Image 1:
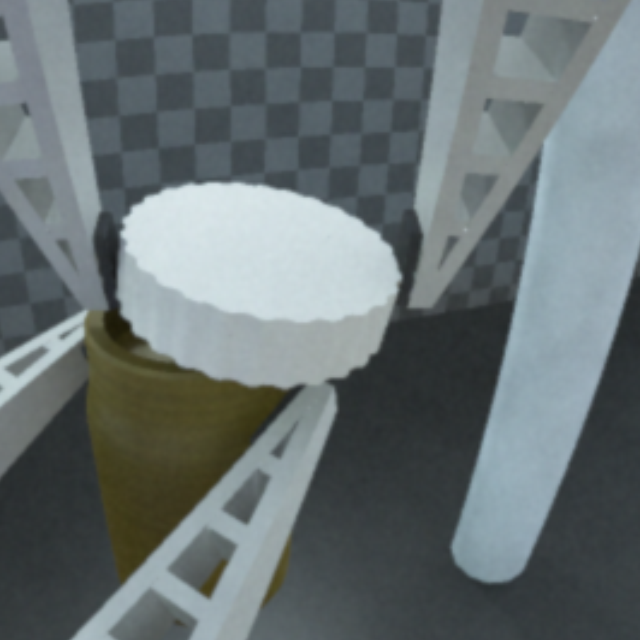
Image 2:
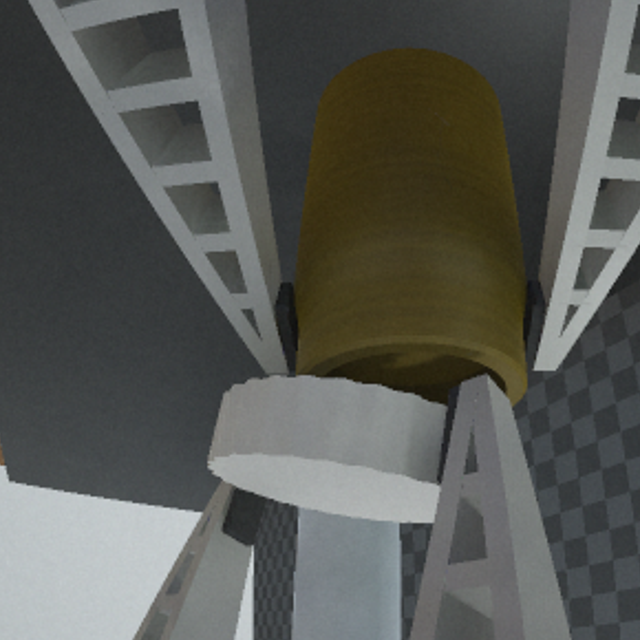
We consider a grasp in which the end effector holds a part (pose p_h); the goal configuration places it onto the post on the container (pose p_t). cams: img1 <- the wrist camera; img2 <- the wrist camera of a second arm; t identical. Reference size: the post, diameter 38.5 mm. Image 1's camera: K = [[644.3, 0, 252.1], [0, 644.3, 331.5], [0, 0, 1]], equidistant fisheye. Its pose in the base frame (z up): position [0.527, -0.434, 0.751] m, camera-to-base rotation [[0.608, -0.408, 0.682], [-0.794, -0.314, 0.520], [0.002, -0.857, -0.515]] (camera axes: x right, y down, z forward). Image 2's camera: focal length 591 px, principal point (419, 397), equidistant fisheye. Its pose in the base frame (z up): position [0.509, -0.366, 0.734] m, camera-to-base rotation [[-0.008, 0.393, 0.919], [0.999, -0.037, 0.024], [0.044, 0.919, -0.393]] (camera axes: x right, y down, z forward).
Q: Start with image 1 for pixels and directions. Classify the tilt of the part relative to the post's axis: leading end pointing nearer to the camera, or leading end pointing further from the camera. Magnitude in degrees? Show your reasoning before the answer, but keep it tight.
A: Leading end at (252, 299)
10 mm back along its center line: (262, 247)
If it were straight, that would be at (253, 245)
The difference has a component of 1.6 px nearer to the camera
At about 2.58 px/mm, that's 1.6 / 2.58 = 0.6 mm
Its back end leans asin(0.6 / 10) = 3° that way, so its leading end points further from the camera
Final answer: 3° further

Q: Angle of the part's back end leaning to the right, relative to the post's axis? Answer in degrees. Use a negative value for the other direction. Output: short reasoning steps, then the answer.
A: Leading end at (252, 299)
10 mm back along its center line: (262, 247)
If it were straight, that would be at (253, 245)
The difference has a component of 8.5 px to the right
At about 6.17 px/mm, that's 8.5 / 6.17 = 1.4 mm
Its back end leans asin(1.4 / 10) = 8° that way, so its leading end points to the left
Final answer: 8

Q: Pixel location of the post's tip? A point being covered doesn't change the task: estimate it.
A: (191, 311)

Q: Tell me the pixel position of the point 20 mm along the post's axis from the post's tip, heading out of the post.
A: (189, 205)

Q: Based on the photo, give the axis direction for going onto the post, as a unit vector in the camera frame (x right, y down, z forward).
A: [-0.02, 0.85, 0.53]

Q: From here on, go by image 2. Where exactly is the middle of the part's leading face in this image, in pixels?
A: (353, 429)

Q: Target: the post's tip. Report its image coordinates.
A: (411, 396)

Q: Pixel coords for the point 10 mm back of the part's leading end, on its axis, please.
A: (344, 486)

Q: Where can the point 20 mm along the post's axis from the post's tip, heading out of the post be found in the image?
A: (412, 515)

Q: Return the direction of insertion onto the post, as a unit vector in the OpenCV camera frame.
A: [-0.02, -0.92, 0.40]

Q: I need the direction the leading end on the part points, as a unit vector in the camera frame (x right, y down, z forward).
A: [0.13, -0.93, 0.36]

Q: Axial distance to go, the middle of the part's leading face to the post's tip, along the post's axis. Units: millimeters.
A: 4.1 mm

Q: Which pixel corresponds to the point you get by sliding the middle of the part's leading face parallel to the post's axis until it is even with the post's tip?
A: (354, 407)

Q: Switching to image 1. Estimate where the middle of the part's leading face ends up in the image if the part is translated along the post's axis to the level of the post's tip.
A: (251, 320)
